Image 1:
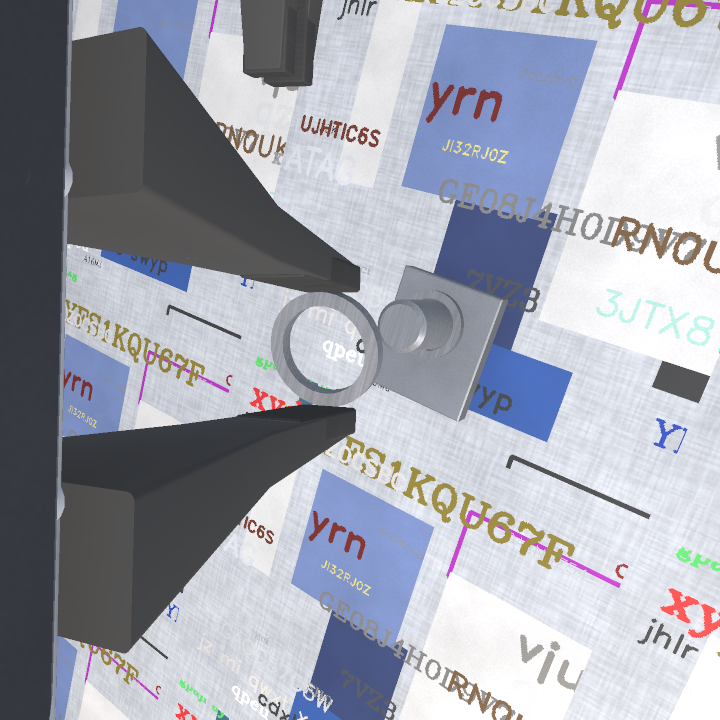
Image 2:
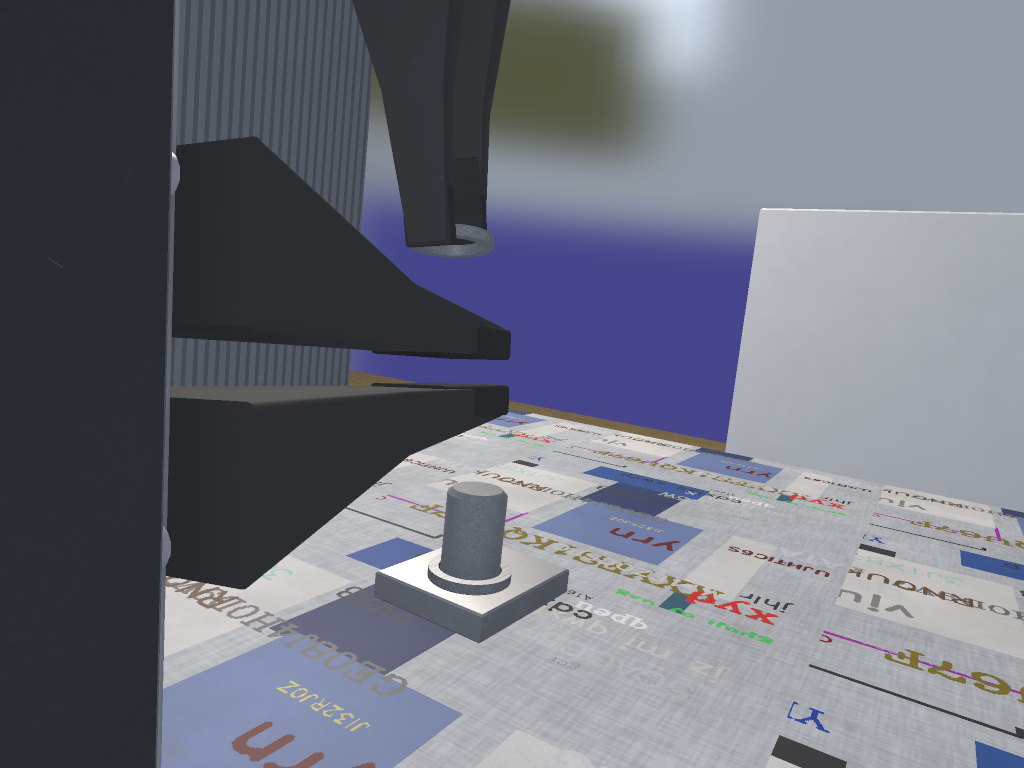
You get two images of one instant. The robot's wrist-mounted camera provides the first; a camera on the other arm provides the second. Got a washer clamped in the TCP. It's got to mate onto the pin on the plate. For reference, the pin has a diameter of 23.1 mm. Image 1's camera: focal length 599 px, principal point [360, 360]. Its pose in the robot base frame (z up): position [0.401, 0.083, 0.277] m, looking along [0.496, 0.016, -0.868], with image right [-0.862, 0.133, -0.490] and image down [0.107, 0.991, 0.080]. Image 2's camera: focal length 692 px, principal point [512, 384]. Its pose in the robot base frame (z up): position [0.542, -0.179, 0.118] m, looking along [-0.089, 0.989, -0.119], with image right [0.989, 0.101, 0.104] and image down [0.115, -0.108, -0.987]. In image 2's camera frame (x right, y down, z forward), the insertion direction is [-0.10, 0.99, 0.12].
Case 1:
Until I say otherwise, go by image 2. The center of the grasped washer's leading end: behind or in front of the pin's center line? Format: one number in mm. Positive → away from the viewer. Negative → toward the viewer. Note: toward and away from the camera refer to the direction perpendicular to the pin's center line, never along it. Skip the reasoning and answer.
8.9

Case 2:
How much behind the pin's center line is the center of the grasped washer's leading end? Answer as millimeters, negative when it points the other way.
8.9

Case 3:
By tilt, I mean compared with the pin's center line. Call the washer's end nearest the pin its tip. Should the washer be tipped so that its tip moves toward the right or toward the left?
Its tip should move toward the left.

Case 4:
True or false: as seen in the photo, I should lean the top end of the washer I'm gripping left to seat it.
False

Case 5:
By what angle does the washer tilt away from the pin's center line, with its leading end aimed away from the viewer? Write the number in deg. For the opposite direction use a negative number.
-11
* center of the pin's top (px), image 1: [399, 326]
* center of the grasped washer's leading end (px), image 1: [328, 347]
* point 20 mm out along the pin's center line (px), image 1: [377, 328]
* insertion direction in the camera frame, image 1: [0.49, -0.08, 0.87]
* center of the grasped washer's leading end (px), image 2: [450, 247]
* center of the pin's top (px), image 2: [478, 488]
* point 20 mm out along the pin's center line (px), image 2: [483, 436]
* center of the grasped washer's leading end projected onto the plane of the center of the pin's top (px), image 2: [429, 478]
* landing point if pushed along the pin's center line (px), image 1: [445, 333]
